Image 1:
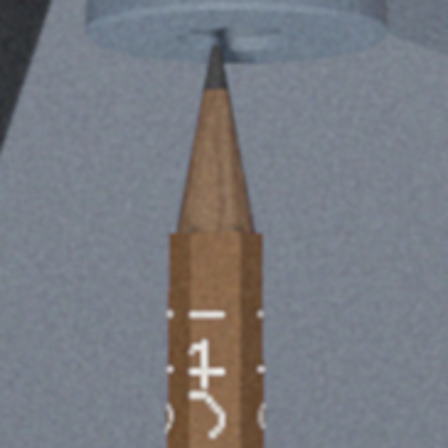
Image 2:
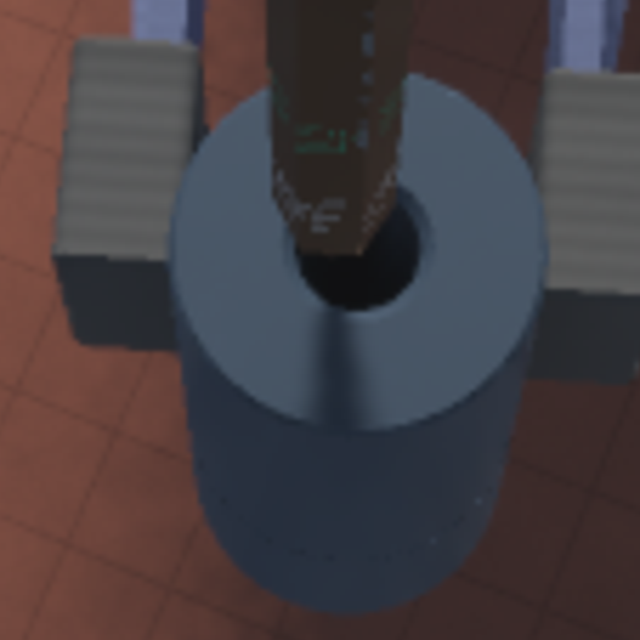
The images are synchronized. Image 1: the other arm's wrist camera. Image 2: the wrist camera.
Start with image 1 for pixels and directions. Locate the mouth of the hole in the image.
[236, 39]

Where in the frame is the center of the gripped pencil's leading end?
[216, 45]

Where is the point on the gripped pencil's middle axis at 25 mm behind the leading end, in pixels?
[215, 395]

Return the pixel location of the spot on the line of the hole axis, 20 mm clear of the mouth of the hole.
[236, 315]

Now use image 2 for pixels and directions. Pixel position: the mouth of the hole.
[358, 245]

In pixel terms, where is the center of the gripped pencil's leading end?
[332, 251]

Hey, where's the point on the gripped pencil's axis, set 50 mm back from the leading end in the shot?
[338, 34]

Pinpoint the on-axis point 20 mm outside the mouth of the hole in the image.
[362, 152]

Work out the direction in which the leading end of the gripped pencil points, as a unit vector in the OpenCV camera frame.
[-0.01, 0.36, 0.93]

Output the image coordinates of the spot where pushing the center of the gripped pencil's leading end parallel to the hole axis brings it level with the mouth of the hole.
[332, 252]

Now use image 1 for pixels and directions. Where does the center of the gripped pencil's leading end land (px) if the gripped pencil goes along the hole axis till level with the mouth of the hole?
[216, 40]

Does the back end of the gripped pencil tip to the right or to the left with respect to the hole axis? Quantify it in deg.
0 degrees

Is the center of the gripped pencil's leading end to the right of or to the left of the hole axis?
left

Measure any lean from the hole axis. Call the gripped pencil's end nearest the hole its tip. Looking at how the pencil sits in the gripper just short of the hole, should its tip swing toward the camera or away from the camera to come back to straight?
Its tip should swing 3° away from the camera.
